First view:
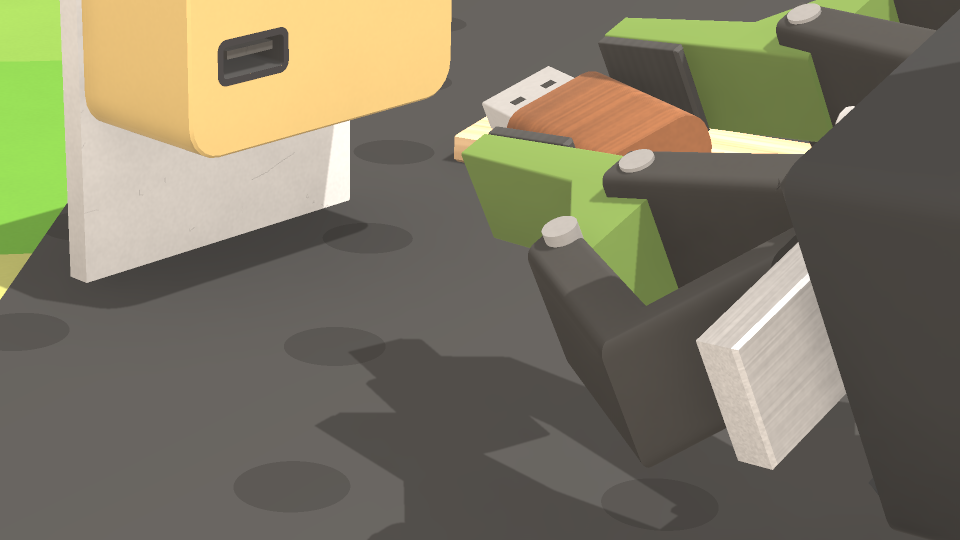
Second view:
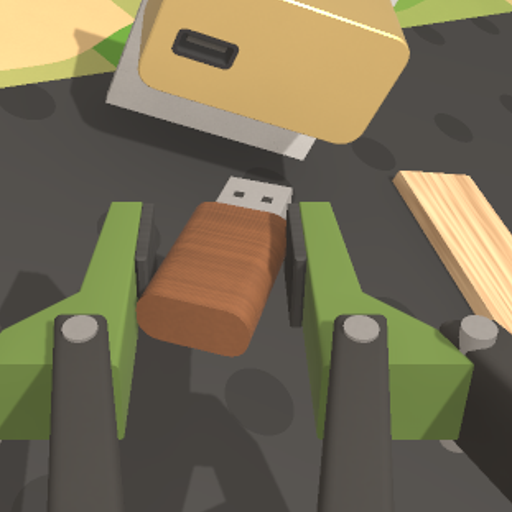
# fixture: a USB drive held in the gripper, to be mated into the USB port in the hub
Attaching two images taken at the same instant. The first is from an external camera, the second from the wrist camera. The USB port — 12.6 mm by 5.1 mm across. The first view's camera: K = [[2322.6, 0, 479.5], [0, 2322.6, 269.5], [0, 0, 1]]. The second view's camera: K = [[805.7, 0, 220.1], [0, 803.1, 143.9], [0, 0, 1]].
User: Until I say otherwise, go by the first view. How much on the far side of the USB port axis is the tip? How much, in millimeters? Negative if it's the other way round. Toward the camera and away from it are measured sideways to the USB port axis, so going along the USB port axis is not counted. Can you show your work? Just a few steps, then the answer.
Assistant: The first view: tip at (519, 96), USB port at (253, 56)
The second view: tip at (260, 191), USB port at (205, 49)
Let g be the gap along the axis, d the offset away from the first view's camera, and s the offset downward in the first view
s ≈ -5.1 mm
In the first view it looks 38.9 mm out along the axis: 0.7 g + 0.71 d + 0.01 s = 38.9
In the second view it looks 10.1 mm across the axis (right is positive): 0.73 d - 0.68 s = 10.1
Solving: g = 46.4 mm, d = 9.1 mm
Answer: 9.1

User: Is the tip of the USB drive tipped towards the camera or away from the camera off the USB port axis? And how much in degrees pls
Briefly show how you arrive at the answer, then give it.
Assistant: If it were straight, the USB drive would be seen about 51° from end-on
It's seen about 31° from end-on
Its rear end leans 51 - 31 = 20° towards the camera, so its tip points away from the camera
Answer: 20 degrees away

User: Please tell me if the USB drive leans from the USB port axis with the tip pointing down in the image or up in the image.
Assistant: up

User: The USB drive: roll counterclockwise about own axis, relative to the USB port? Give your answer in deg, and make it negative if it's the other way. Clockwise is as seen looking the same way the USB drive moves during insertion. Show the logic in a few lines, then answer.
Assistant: Across its tip, its midline runs from (485, 115) to (553, 78)
Matched to the USB port, that would run from (483, 101) to (555, 92)
So it's rolled about 21° counterclockwise
Answer: 21
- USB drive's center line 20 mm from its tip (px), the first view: (586, 129)
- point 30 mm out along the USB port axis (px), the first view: (391, 96)
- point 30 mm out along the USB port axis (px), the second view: (206, 128)
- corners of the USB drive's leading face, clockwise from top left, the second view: (230, 175), (292, 187), (291, 207), (229, 195)
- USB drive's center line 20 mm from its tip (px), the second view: (229, 252)
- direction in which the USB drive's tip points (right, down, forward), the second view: [0.30, -0.46, 0.83]
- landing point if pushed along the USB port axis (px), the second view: (248, 57)
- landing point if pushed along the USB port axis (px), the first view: (301, 36)

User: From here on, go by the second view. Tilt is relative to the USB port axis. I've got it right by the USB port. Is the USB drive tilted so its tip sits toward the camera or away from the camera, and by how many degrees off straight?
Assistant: Tip away from the camera, 11°

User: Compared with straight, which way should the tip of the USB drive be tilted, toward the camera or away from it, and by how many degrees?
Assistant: Toward the camera, 11°
